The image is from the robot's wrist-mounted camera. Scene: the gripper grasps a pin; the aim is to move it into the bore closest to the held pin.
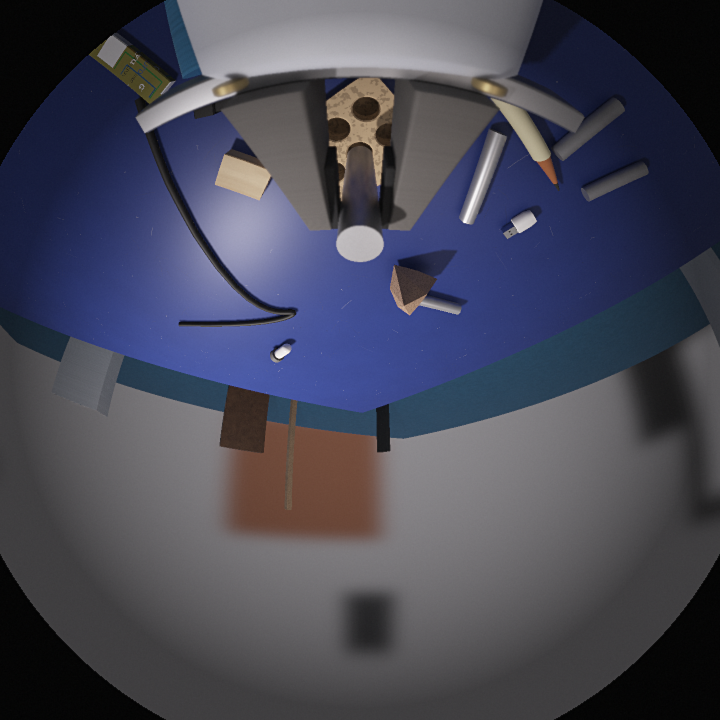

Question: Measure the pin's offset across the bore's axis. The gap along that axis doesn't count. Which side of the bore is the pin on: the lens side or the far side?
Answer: the lens side
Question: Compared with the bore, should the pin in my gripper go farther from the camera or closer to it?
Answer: It should go farther from the camera.
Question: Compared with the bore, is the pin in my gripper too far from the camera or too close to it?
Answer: It's too close to the camera.
